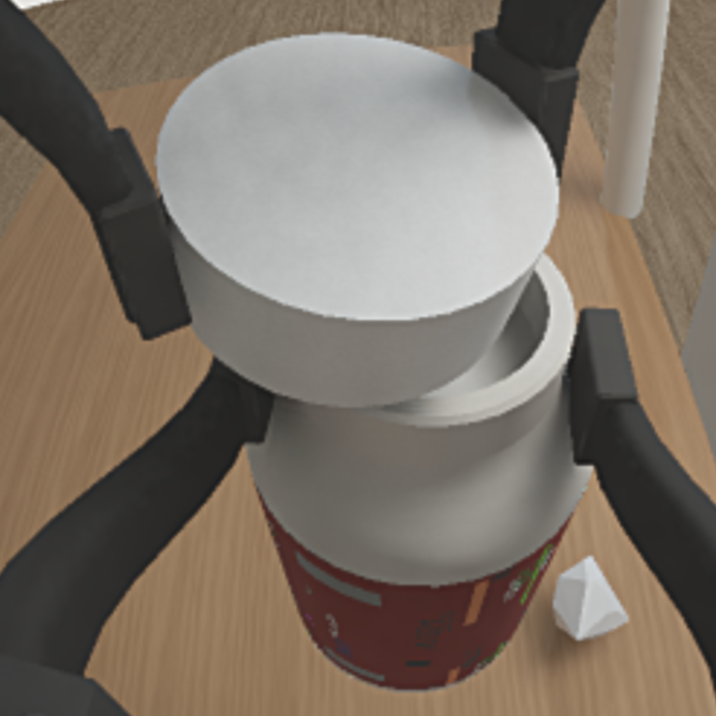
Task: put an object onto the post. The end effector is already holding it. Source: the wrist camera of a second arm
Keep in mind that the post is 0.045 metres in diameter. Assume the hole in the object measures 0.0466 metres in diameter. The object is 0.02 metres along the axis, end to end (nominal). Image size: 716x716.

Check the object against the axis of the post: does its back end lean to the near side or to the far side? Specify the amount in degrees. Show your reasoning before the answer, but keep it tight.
If it were straight, the object would be seen about 48° from end-on
It's seen about 39° from end-on
Its back end leans 48 - 39 = 9° to the near side, so its leading end points to the far side
Answer: near side, 9°
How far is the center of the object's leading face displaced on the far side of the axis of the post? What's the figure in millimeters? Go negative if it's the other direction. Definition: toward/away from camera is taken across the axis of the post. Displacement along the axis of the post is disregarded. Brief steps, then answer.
Leading end at (344, 250), post at (428, 297)
Gap along the axis ≈ 8.9 mm
Pushed straight on, it lands at (347, 293)
Its miss has a component of 4.1 px to the far side
Scale that way ≈ 4.75 px/mm
Offset = 4.1 / 4.75 = 0.9 mm
Answer: 0.9
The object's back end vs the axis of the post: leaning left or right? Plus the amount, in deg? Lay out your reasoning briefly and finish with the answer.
Leading end at (344, 250)
10 mm back along its center line: (353, 202)
If it were straight, that would be at (341, 194)
The difference has a component of 11.8 px right
At about 7.53 px/mm, that's 11.8 / 7.53 = 1.6 mm
Its back end leans asin(1.6 / 10) = 9° that way, so its leading end points left
Answer: right, 9°
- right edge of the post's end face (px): (568, 297)
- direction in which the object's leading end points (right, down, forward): [-0.19, 0.58, 0.79]
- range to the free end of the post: 10.7 cm
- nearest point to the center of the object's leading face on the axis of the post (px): (431, 254)
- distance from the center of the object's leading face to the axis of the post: 12.3 mm
